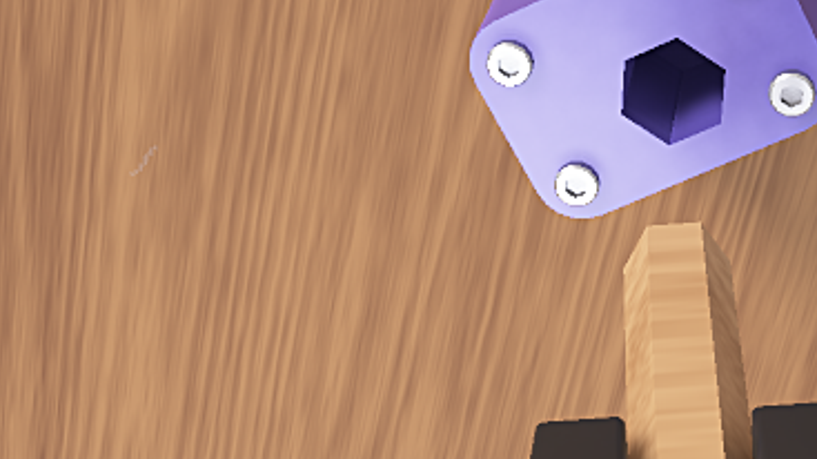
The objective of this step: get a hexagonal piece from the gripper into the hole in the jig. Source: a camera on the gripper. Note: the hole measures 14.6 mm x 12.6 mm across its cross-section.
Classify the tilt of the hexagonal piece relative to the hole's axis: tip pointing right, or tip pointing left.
left

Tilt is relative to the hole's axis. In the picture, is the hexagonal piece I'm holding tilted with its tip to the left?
Yes

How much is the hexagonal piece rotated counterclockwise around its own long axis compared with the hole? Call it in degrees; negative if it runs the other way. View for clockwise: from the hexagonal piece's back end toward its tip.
-23

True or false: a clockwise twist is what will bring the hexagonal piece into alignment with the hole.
False

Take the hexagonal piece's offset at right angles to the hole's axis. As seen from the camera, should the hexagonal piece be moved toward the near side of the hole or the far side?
near

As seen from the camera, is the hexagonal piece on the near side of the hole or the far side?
far

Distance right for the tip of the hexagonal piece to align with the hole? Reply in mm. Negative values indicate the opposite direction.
-4

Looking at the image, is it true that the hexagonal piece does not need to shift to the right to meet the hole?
Yes

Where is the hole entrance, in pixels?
[673, 92]

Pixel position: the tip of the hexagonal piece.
[677, 265]

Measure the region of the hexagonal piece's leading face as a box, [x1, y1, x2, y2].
[626, 222, 727, 306]

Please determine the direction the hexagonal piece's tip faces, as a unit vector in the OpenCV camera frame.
[-0.04, -0.49, 0.87]

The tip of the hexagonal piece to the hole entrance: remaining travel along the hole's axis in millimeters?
23 mm

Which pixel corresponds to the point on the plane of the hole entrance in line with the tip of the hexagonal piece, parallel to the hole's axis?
[689, 184]

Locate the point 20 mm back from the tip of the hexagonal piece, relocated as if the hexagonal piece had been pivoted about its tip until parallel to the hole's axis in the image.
[663, 349]

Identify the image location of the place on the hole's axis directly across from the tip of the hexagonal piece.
[658, 166]
